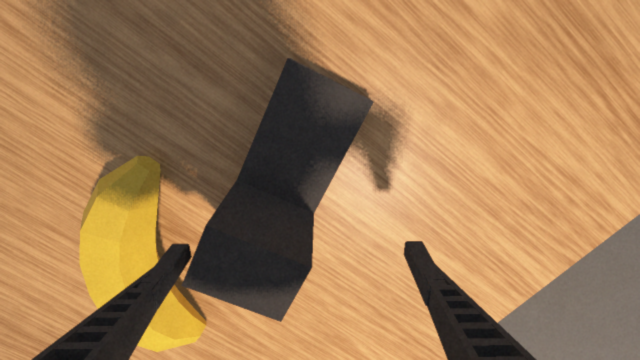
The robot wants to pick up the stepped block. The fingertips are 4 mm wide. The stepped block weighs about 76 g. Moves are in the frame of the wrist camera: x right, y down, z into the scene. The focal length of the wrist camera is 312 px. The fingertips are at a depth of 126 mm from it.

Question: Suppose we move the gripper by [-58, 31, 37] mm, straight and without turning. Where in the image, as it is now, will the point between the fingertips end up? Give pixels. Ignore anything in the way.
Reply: [192, 293]

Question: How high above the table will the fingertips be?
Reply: 14 mm

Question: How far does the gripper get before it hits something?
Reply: About 37 mm
